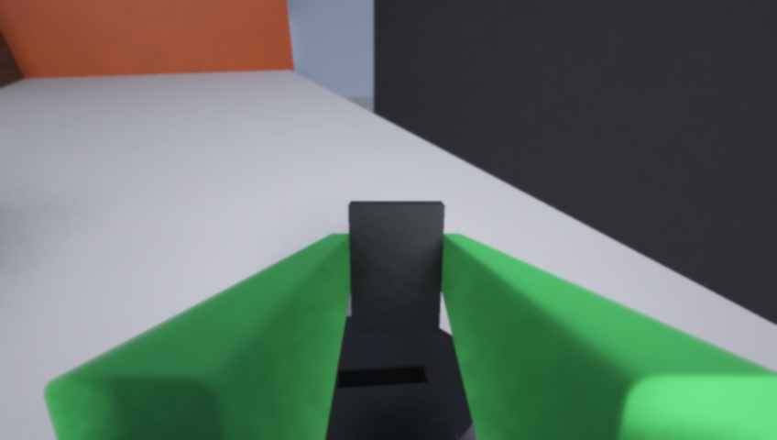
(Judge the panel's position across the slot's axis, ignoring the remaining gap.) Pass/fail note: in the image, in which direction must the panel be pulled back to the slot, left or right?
Left
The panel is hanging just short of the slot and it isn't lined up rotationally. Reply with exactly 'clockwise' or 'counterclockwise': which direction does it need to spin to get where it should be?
counterclockwise
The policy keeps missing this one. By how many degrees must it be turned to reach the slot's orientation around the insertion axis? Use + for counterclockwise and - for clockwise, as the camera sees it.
5°
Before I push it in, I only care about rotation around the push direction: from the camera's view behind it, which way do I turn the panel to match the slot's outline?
Counterclockwise
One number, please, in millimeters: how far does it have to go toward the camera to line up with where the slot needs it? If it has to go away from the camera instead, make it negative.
+1.2 mm
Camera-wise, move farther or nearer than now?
Nearer
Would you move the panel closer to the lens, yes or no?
Yes
